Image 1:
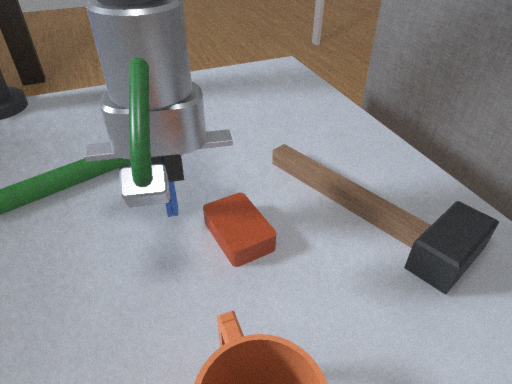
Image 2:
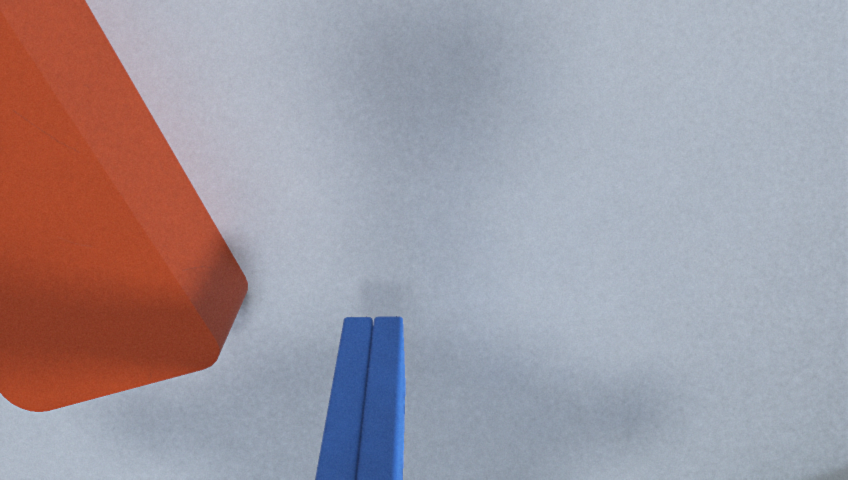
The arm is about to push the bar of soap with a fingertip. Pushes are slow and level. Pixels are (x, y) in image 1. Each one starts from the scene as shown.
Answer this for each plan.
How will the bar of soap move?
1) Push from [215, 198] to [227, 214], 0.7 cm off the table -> It slides along with almost no turn.
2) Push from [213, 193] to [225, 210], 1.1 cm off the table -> It slides along with almost no turn.
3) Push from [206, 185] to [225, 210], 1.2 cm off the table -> It slides along with almost no turn.
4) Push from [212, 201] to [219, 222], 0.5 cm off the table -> It slides, and turns counterclockwise by about 10° (seen from above).
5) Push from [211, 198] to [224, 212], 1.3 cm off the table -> It slides along with almost no turn.
